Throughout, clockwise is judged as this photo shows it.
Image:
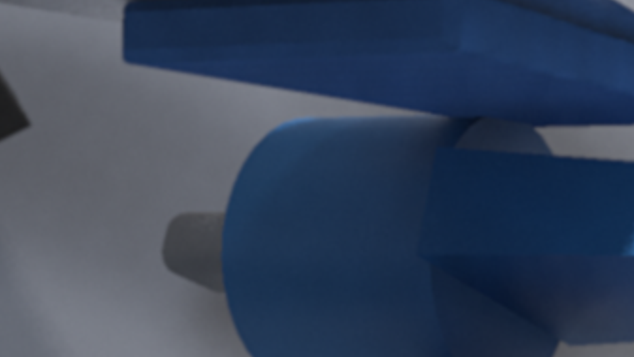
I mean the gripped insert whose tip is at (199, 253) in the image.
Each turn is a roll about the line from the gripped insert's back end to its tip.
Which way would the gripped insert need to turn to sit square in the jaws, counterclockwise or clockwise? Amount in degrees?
Counterclockwise, 18°
